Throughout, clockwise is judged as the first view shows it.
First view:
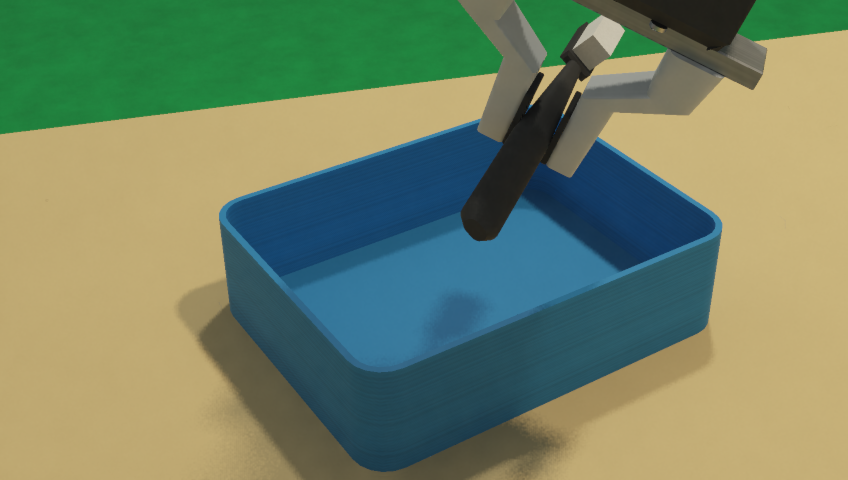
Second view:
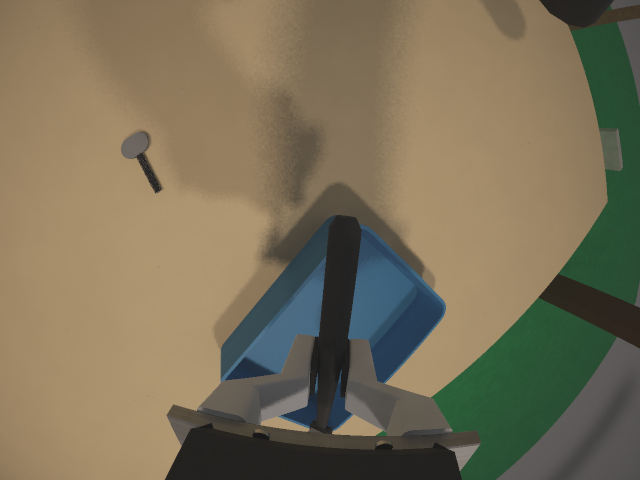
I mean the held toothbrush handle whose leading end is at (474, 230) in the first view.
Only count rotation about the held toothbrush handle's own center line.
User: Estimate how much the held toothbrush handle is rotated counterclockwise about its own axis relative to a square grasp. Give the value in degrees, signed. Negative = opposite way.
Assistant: -25.1
